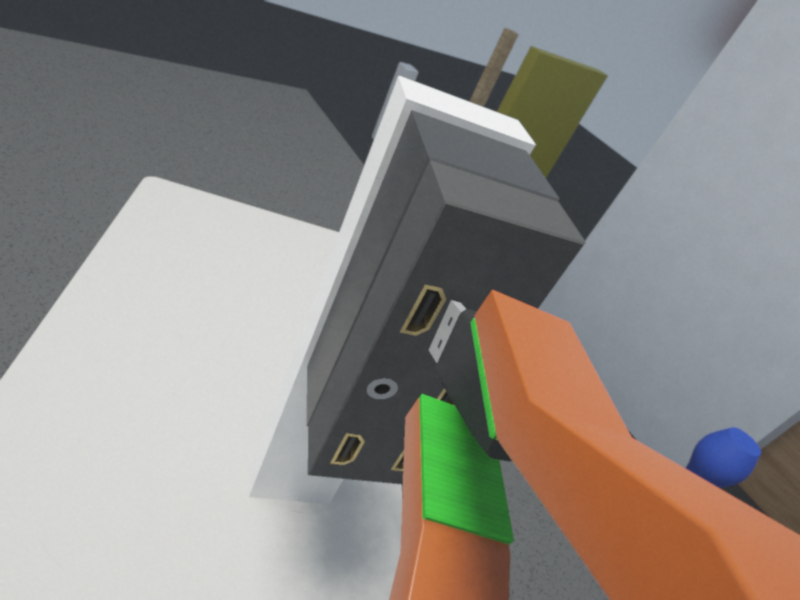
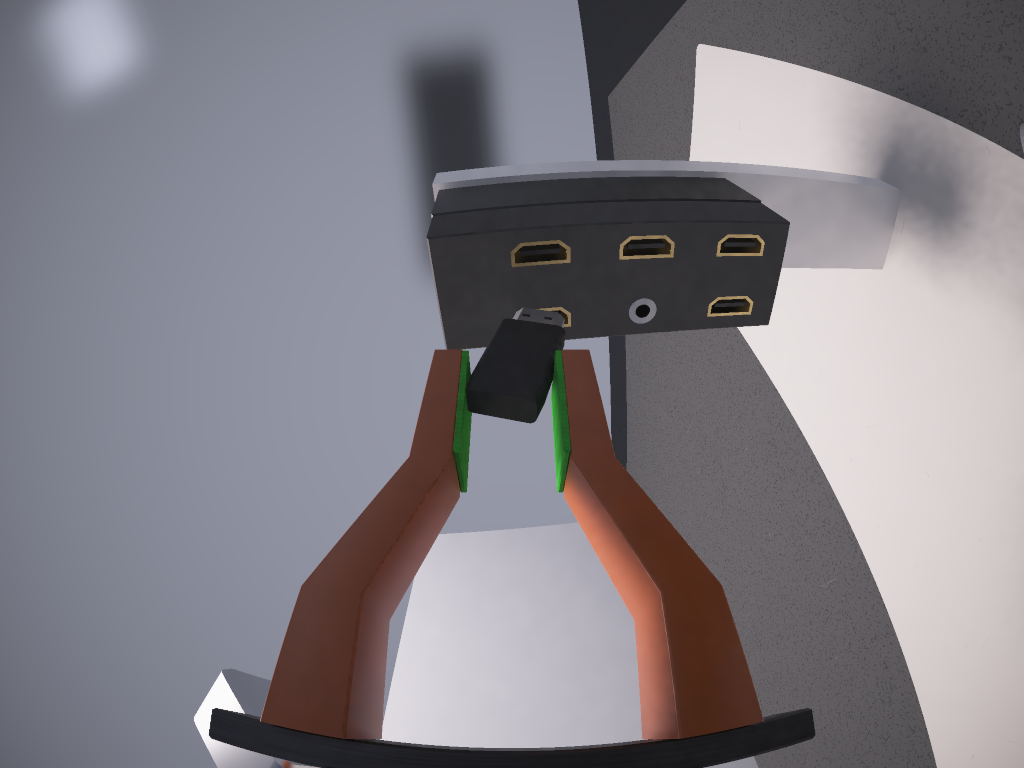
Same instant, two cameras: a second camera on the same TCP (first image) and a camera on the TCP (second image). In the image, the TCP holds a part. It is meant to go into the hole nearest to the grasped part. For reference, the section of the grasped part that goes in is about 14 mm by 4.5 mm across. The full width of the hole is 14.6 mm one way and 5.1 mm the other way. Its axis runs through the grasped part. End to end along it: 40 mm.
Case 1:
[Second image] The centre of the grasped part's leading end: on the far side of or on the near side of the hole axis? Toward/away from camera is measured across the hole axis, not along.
Near side
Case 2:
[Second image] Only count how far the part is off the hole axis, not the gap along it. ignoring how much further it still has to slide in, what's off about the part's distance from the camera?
it's too close
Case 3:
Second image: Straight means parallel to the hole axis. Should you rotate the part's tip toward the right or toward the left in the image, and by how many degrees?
Toward the left, 18°
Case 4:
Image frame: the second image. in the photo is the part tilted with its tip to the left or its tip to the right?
right
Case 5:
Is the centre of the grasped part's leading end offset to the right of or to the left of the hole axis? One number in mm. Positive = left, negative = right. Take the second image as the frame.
0.8
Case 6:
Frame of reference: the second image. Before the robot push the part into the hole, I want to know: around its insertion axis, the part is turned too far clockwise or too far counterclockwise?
Too far clockwise
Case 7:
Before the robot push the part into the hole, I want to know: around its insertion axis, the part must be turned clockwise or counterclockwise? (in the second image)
Counterclockwise
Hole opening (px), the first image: (424, 312)
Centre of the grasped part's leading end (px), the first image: (447, 327)
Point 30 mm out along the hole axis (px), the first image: (447, 406)
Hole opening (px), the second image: (543, 318)
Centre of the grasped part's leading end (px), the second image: (540, 316)
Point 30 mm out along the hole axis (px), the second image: (557, 379)
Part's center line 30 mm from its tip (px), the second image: (512, 379)
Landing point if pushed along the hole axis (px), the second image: (538, 306)
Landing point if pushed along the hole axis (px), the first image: (442, 311)
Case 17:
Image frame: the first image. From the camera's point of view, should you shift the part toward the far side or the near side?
The near side
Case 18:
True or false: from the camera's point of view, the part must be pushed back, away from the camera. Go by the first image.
False
